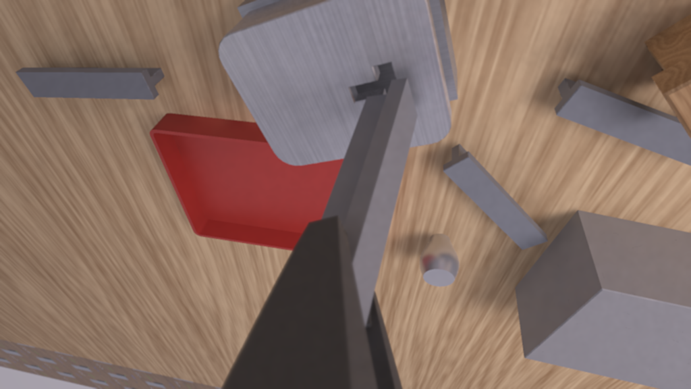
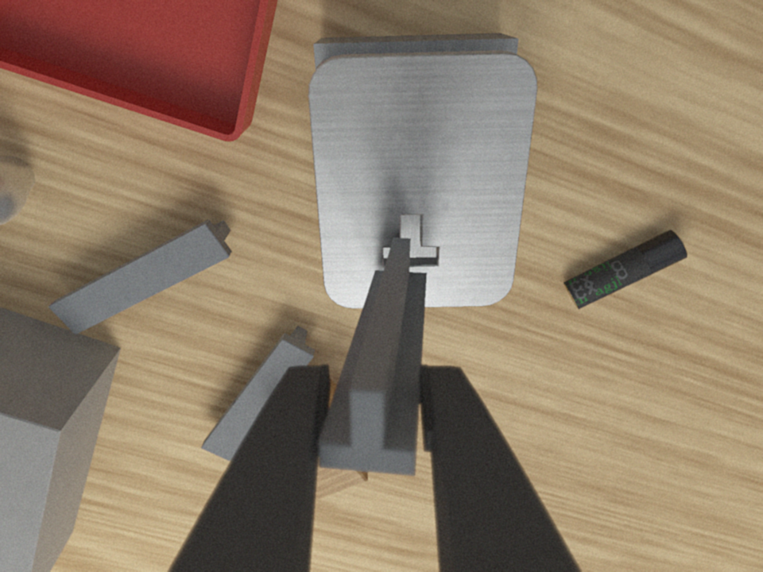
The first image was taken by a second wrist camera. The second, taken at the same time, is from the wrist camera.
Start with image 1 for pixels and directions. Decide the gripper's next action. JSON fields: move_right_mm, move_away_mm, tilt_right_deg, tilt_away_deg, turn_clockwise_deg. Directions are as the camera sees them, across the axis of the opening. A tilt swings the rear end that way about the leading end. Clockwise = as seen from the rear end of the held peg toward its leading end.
{"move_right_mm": -6.8, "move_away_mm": -0.1, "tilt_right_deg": 4, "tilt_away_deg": -9, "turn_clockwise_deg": -1}
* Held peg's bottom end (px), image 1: [390, 99]
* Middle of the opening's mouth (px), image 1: [374, 90]
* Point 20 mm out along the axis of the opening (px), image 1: [366, 120]
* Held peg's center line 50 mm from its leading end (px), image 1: [356, 206]
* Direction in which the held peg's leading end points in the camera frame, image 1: [0.27, -0.78, 0.57]
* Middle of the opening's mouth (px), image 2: [411, 241]
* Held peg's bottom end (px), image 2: [401, 262]
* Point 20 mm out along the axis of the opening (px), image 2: [414, 269]
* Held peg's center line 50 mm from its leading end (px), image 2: [387, 333]
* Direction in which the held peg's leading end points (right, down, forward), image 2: [0.11, -0.38, 0.92]
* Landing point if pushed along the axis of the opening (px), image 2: [400, 257]
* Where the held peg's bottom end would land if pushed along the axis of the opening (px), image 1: [391, 94]
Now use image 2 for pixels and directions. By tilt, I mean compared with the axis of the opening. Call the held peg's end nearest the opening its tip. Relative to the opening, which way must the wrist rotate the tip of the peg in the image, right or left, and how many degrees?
Left, 5 degrees
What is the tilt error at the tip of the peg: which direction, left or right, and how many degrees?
Right, 5°
